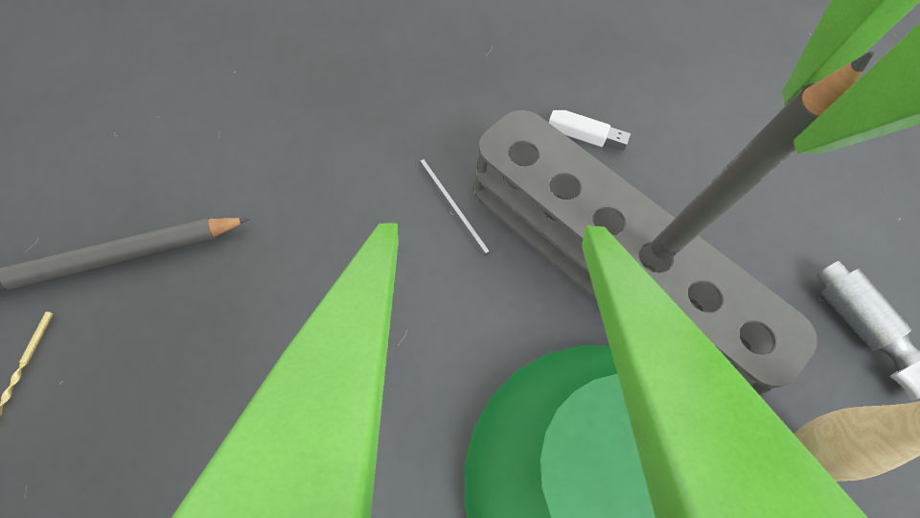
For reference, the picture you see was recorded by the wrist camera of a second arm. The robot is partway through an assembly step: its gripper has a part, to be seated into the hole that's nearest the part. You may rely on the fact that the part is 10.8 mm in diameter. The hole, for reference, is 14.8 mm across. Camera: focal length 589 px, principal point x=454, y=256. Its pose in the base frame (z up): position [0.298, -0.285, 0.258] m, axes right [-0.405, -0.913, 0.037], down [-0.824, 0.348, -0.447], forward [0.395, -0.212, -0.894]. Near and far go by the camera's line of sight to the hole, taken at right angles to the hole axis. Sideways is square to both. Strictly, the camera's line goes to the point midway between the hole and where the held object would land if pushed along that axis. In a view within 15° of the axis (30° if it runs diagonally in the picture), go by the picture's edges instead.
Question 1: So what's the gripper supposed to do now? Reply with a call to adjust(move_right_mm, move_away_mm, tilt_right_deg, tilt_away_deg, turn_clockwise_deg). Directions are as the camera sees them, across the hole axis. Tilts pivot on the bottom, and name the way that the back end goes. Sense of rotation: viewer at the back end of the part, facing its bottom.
adjust(-0.1, -0.1, -5, 5, 0)
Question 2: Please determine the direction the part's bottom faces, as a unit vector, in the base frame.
[0.11, -0.05, -0.99]
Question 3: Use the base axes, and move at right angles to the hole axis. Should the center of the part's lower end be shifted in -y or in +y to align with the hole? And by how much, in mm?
+y, 0.1 mm
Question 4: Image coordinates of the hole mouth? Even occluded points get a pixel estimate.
x=656, y=257
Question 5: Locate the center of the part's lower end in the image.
x=662, y=248
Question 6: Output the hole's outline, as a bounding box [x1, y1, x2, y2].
[639, 242, 672, 272]
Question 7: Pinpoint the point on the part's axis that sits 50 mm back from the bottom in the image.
x=716, y=198
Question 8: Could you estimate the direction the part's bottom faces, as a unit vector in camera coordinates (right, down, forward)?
[-0.04, 0.34, 0.94]
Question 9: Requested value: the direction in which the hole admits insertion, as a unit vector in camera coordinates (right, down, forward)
[-0.04, 0.45, 0.89]
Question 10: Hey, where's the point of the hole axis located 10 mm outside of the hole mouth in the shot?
x=664, y=246
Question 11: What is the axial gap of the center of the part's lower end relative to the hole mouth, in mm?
7.9 mm
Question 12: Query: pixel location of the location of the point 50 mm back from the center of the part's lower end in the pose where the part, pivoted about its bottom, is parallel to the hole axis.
x=712, y=183
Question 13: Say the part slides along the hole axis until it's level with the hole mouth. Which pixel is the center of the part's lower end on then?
x=656, y=257
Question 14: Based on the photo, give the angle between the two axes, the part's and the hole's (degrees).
6.9°
